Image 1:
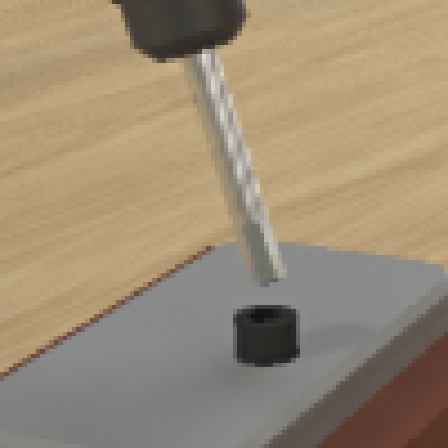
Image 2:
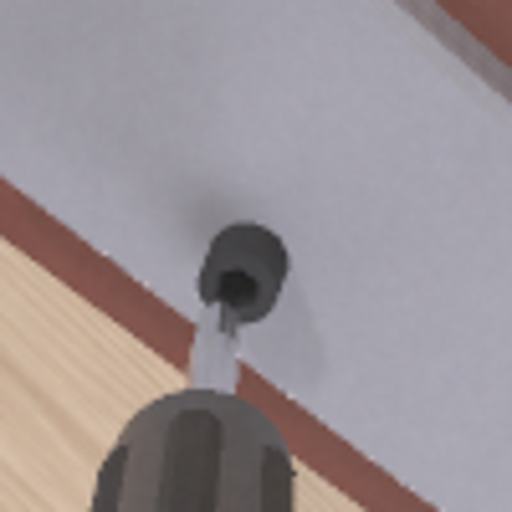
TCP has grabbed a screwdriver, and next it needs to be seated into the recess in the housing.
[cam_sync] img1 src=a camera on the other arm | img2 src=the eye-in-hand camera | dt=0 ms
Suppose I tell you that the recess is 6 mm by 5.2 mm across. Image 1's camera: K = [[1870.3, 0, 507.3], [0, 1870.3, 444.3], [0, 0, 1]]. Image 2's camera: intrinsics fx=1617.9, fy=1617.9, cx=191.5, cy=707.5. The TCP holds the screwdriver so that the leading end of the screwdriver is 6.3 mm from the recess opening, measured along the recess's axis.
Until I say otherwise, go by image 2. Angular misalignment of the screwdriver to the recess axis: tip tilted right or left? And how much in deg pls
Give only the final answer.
6 deg left
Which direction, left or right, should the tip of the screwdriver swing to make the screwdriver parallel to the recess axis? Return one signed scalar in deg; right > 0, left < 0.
6
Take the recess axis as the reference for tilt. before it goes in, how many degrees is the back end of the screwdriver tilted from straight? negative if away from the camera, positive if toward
+15°
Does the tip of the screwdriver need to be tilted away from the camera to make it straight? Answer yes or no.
no
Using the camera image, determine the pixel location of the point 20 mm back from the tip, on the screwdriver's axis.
[210, 390]
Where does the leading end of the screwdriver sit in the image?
[218, 321]
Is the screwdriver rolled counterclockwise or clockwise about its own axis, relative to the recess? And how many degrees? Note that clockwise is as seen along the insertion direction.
Unclear from this view: probably between 3 deg clockwise and 27 deg counterclockwise. I'd look again from closer, or from another side.
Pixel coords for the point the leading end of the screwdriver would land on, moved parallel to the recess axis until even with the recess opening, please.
[229, 293]
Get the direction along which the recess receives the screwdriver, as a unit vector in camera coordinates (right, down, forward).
[0.23, -0.72, 0.65]
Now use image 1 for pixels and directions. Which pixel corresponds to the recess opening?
[265, 315]
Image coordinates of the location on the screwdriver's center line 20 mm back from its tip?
[231, 159]
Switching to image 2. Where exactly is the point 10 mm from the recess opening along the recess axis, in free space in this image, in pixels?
[219, 335]
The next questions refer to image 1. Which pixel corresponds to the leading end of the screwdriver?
[269, 280]
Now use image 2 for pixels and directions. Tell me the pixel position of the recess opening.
[237, 288]
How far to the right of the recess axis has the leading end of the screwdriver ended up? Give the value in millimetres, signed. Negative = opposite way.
-0.8
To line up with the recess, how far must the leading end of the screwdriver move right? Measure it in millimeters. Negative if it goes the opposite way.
0.8
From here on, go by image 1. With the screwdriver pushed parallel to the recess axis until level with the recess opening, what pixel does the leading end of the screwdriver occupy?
[271, 317]
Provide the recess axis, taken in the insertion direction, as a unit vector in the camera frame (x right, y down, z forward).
[0.00, 0.90, 0.43]
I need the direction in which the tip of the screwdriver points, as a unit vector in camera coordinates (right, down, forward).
[0.26, 0.92, 0.31]
